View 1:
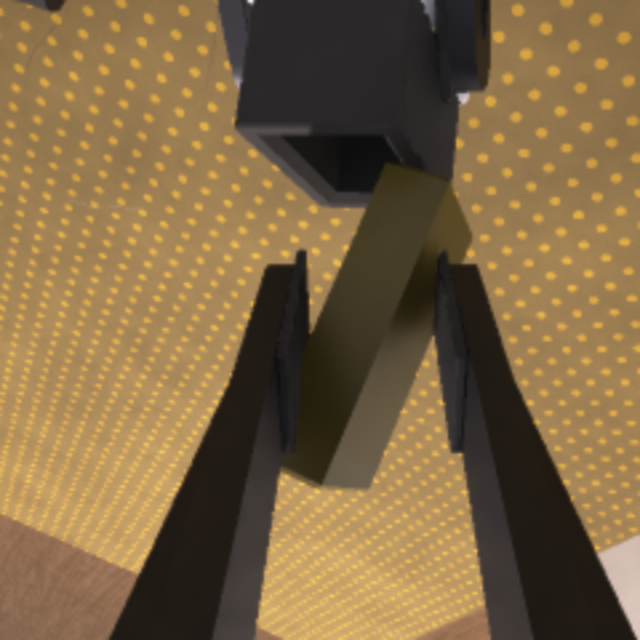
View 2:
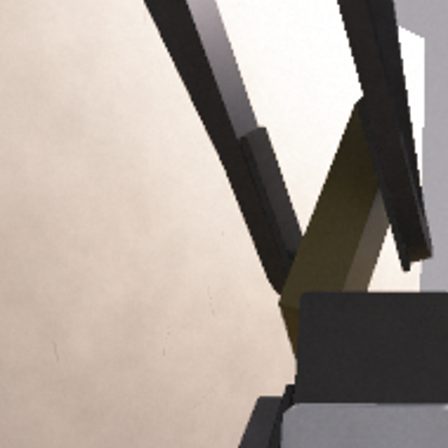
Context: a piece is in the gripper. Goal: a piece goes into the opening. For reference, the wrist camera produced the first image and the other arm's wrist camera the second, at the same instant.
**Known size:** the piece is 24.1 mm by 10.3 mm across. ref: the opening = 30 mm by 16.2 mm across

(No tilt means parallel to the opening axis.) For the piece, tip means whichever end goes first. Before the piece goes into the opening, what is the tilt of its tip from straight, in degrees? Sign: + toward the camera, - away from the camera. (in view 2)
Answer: -5°

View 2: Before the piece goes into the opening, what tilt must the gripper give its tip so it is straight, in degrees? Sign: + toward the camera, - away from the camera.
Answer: +5°

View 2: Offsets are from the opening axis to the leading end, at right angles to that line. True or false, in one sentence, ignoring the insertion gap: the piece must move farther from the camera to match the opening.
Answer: False, it must not move farther from the camera.

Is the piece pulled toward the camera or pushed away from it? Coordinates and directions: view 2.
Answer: pushed

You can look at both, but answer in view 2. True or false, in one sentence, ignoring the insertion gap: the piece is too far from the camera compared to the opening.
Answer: True, it is too far from the camera.

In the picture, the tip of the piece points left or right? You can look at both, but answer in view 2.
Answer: left

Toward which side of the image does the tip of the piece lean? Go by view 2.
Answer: Left

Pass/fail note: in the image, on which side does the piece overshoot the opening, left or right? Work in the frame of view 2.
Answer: Left

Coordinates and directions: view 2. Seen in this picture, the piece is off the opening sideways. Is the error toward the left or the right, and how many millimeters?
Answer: Toward the left, 12.9 mm
